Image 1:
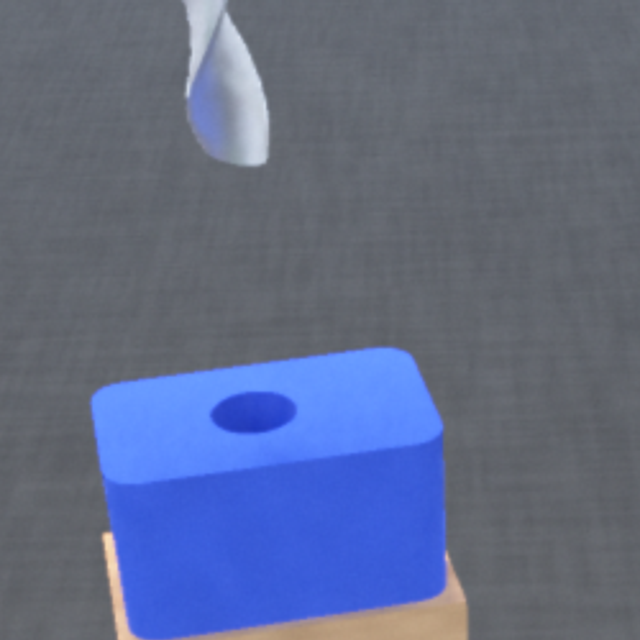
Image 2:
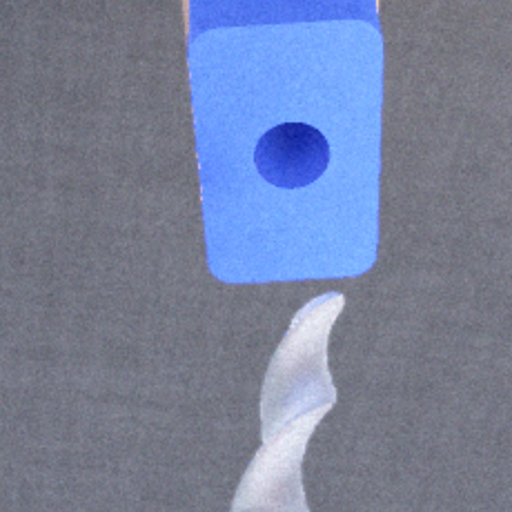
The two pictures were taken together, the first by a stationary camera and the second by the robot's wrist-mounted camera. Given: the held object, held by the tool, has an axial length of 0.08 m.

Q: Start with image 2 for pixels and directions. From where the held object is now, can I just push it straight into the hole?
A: No. Swing the held object's back end 10° right and 7° farther from the camera, pivoting on its leading end. Move the held object 1.9 mm left and 1.3 mm closer to the camera. Then slide it straight in.
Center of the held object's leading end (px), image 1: (235, 152)
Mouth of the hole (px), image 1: (253, 412)
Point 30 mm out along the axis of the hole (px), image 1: (232, 200)
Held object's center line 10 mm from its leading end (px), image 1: (220, 79)
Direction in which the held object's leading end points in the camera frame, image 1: [0.12, 0.61, 0.78]
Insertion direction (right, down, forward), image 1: [0.05, 0.76, 0.64]
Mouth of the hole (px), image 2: (292, 156)
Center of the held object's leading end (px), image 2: (317, 314)
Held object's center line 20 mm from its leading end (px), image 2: (296, 403)
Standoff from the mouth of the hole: 35.3 mm
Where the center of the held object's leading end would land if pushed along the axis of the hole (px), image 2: (304, 161)
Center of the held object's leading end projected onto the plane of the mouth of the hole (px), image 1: (260, 404)

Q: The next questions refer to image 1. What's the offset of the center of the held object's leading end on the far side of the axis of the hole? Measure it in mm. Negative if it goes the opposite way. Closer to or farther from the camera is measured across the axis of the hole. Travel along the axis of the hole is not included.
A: 2.1

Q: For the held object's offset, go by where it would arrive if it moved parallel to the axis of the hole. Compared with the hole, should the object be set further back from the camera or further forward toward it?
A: Further forward

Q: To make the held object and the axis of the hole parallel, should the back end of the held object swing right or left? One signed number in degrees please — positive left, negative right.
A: -5
